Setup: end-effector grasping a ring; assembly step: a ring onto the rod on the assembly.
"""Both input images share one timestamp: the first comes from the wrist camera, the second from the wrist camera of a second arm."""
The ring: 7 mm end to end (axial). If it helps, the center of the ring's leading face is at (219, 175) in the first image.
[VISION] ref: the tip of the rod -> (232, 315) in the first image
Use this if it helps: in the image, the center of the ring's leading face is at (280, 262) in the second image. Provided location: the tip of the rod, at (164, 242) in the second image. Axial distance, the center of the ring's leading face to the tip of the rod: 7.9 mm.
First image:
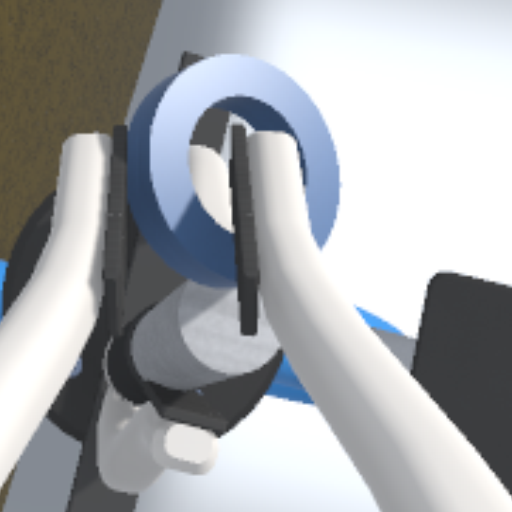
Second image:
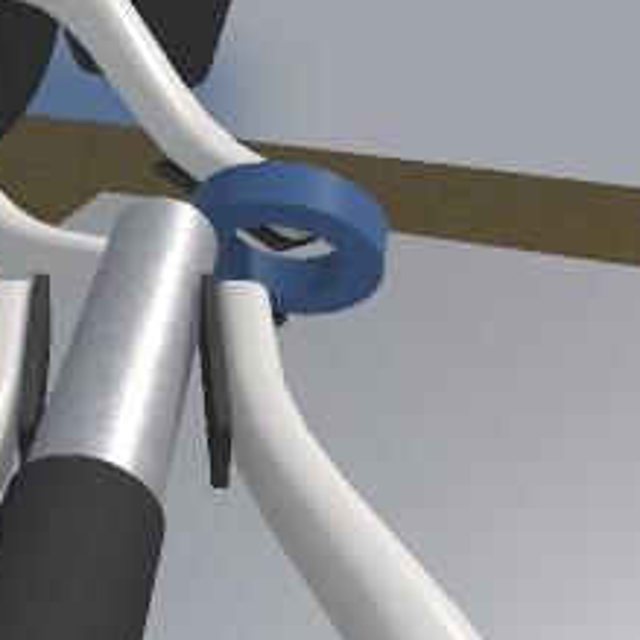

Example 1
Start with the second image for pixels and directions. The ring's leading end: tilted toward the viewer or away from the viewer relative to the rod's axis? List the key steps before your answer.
Leading end at (280, 262)
10 mm back along its center line: (290, 206)
If it were straight, that would be at (285, 223)
The difference has a component of 20.1 px toward the viewer
At about 5.57 px/mm, that's 20.1 / 5.57 = 3.6 mm
Its tail end leans asin(3.6 / 10) = 21° that way, so its leading end points away from the viewer
So: Away

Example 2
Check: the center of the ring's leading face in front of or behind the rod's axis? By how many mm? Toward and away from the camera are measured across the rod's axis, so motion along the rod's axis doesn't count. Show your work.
The second image: leading end at (280, 262), rod at (164, 242)
The first image: leading end at (219, 175), rod at (232, 315)
Let g be the gap along the axis, d the offset away from the second image's camera, and s the offset to the right in the second image
s ≈ 16.3 mm
In the second image it looks 2.0 mm out along the axis: 0.59 g - 0.8 d + 0.07 s = 2.0
In the first image it looks -16.3 mm across the axis (down is positive): -0.56 d - 0.83 s = -16.3
Solving: g = 8.2 mm, d = 4.9 mm
So: Behind, 4.9 mm
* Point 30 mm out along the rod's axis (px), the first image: (294, 282)
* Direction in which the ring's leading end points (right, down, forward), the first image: [-0.49, 0.30, 0.82]
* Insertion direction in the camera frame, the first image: [-0.15, 0.38, 0.91]
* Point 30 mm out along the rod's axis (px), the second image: (196, 134)
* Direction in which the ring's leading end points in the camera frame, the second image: [-0.23, 0.79, -0.58]
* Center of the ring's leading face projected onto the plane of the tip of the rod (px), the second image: (276, 296)
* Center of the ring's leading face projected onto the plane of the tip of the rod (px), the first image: (207, 189)
